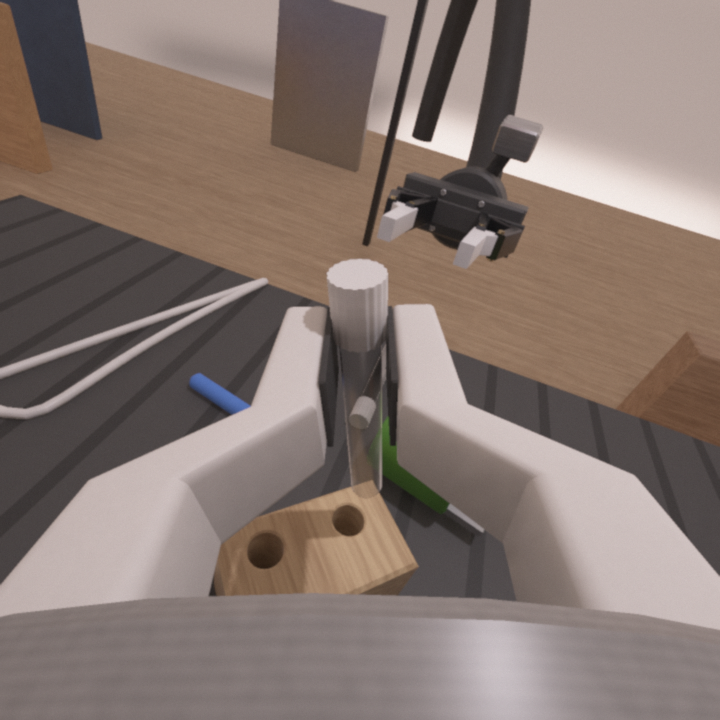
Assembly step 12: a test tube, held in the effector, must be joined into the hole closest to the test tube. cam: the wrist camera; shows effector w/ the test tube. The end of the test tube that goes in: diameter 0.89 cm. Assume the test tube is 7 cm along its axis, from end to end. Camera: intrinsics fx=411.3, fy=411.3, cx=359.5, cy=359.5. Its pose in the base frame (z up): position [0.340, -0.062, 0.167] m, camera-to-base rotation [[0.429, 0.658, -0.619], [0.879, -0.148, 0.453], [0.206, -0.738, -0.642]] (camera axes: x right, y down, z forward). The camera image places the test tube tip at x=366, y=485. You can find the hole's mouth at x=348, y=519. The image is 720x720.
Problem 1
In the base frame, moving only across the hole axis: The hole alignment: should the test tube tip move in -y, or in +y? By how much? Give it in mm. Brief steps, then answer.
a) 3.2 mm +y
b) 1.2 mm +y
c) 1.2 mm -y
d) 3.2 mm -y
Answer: Move right ≈ -1.3 mm, along [0.71, 0.70, 0.00]
Move away from the camera ≈ -0.4 mm, along [-0.70, 0.71, 0.00]
y: -1.3 × 0.7 + -0.4 × 0.71 = -1.2 mm
Final answer: c
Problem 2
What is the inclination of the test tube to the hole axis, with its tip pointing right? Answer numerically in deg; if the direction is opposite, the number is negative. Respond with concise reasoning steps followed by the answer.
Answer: Tip at x=366, y=485
50 mm back along its center line: x=360, y=356
If it were straight, that would be at x=417, y=359
The difference has a component of 52.7 px left
At about 4.69 px/mm, that's 52.7 / 4.69 = 11.2 mm
Its top leans asin(11.2 / 50) = 13° that way, so its tip points right
Final answer: 13
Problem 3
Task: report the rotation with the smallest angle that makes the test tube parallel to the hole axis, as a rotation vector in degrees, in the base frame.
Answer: [-13, 6, 0]
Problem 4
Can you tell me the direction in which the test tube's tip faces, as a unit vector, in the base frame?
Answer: [0.10, 0.22, -0.97]
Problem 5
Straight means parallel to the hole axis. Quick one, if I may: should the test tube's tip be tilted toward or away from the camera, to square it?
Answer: Toward
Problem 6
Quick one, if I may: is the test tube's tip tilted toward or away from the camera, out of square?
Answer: Away
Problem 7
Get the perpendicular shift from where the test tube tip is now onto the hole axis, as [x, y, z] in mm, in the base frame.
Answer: [-0.7, -1.2, 0.0]
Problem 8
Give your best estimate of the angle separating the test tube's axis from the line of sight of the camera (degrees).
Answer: 32°
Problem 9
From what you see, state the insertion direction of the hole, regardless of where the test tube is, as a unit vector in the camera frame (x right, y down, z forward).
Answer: [-0.21, 0.74, 0.64]
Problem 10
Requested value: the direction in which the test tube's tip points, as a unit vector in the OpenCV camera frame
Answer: [0.03, 0.75, 0.66]
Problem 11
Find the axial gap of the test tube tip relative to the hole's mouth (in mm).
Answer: 20.5 mm
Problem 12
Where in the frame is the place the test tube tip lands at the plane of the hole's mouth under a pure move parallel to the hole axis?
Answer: x=352, y=520
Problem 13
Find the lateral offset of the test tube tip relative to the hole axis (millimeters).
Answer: 1.4 mm
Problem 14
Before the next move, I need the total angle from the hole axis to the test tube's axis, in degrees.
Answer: 14°
